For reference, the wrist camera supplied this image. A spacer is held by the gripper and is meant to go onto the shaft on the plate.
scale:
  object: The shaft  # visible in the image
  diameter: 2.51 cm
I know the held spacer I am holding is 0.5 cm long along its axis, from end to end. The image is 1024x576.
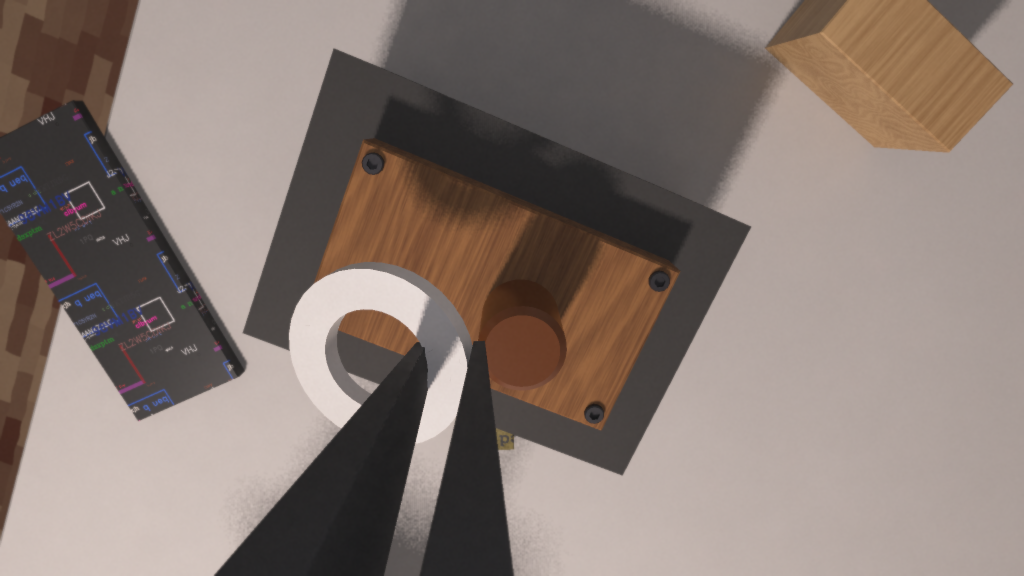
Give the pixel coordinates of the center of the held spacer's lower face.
(385, 351)
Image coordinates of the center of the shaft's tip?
(522, 351)
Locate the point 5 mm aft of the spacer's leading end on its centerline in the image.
(376, 361)
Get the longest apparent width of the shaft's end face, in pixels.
76
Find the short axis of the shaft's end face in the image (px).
71
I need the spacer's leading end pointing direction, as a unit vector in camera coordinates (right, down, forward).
[0.27, -0.33, 0.90]
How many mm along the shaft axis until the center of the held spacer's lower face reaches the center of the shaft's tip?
24.8 mm
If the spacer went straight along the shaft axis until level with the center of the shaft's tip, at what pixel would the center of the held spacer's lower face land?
(402, 319)
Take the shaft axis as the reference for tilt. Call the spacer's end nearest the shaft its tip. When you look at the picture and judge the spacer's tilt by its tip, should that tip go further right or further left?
The tip should go further left.
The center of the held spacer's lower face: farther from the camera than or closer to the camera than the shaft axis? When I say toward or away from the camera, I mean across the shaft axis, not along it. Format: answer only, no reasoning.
closer
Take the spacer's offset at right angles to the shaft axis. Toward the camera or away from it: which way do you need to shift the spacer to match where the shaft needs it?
Away
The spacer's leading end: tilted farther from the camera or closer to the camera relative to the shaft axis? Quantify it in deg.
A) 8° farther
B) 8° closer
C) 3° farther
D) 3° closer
B
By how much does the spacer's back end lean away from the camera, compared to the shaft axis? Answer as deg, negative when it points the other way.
8
